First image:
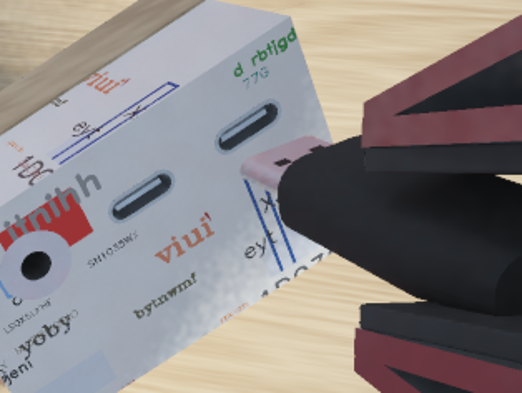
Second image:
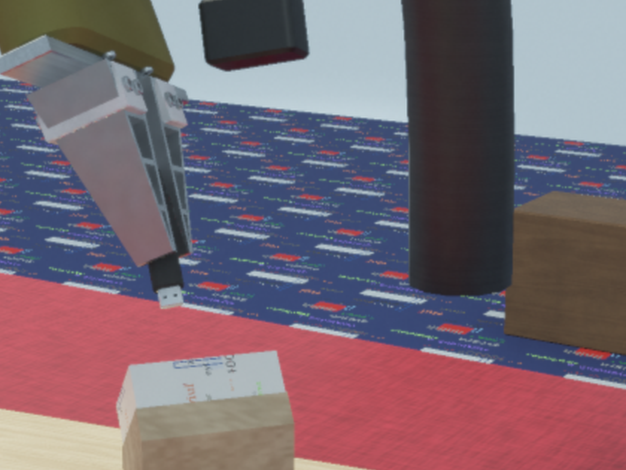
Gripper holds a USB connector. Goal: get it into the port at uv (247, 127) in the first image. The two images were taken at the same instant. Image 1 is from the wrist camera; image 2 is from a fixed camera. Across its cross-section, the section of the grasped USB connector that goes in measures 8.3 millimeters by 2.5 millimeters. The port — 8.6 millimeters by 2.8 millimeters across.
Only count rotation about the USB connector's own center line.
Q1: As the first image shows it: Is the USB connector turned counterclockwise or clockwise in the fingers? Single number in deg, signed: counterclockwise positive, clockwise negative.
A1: 22

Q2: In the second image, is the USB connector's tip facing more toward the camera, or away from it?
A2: Toward

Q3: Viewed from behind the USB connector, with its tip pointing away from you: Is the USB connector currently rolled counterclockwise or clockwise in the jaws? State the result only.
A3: Counterclockwise

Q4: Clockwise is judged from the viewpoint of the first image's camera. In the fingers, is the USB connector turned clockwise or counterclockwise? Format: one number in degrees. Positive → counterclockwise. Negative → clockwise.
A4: 22
